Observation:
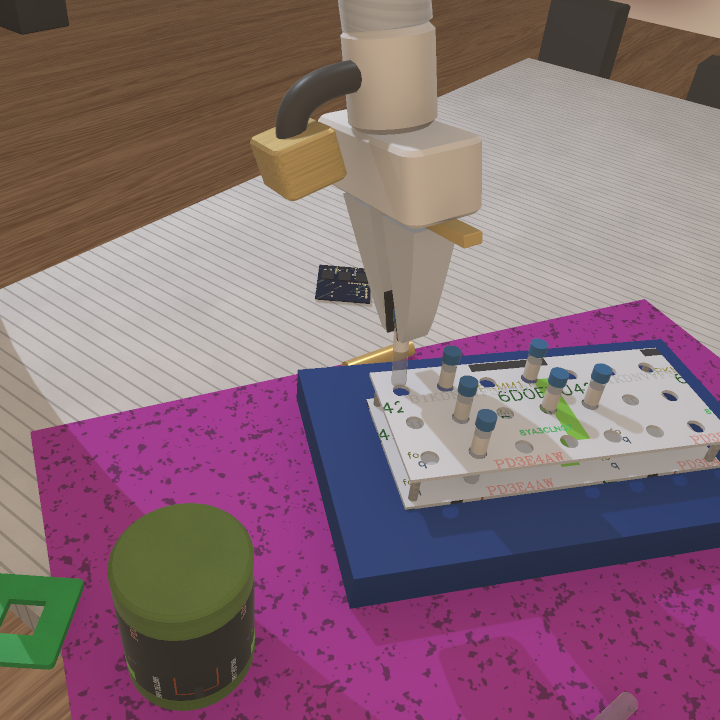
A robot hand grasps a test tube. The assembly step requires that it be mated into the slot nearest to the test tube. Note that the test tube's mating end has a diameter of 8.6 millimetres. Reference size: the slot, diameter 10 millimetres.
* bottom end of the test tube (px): (398, 383)
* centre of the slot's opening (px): (401, 390)
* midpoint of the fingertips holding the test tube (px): (404, 332)
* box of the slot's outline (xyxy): [392, 385, 409, 396]
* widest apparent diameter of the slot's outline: 17 px
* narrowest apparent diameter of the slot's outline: 11 px
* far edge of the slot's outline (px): (402, 385)
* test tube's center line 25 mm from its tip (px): (400, 345)
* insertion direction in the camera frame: [-0.08, 0.78, 0.62]
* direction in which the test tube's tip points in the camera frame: [-0.02, 0.87, 0.50]
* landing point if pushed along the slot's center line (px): (398, 386)
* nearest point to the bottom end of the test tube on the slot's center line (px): (401, 387)
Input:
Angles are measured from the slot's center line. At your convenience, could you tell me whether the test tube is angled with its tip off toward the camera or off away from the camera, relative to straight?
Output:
Toward
